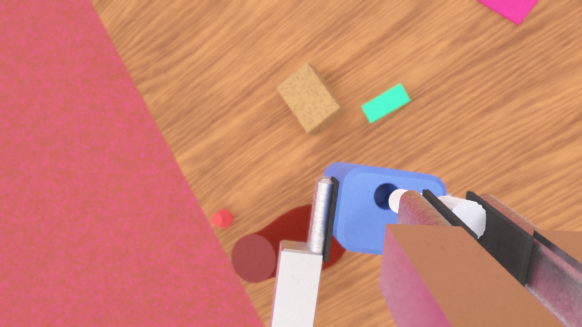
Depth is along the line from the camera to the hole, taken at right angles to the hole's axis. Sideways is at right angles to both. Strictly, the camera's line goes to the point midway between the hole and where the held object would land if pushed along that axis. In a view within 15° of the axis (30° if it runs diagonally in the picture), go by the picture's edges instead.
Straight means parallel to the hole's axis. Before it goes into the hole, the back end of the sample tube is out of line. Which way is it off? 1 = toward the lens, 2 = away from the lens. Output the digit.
2
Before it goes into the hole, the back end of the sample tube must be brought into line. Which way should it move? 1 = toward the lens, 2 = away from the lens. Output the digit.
1
